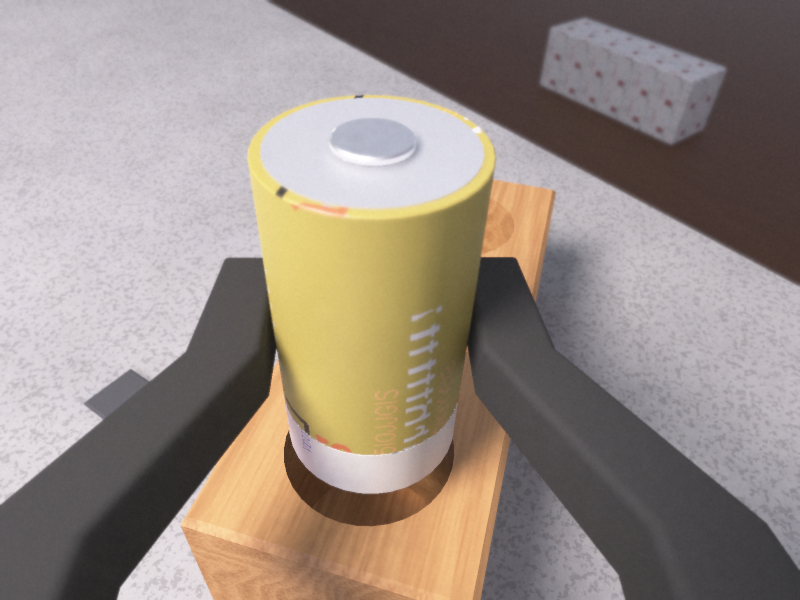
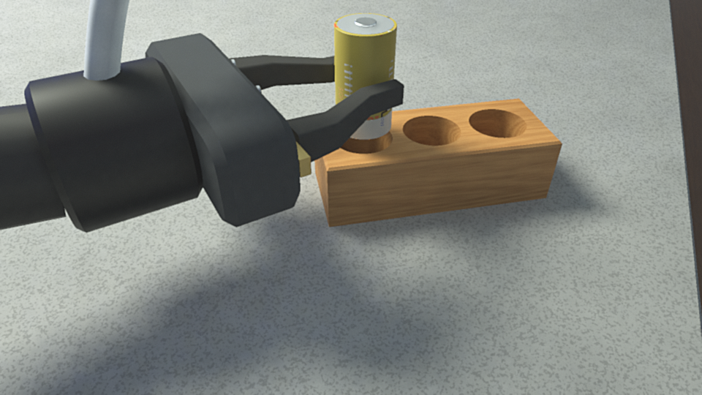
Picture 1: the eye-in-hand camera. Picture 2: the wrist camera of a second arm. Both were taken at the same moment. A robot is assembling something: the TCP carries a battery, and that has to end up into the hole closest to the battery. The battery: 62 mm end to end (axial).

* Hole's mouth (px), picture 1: (369, 445)
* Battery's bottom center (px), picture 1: (372, 420)
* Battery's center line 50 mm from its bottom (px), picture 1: (372, 214)
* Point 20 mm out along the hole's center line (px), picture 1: (369, 385)
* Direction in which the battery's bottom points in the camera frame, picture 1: [-0.03, 0.74, 0.68]
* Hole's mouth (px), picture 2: (362, 137)
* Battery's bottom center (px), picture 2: (363, 125)
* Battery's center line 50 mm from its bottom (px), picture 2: (365, 43)
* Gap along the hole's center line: 9.0 mm
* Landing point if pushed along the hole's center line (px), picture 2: (363, 137)
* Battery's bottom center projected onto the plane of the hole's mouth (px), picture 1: (372, 445)
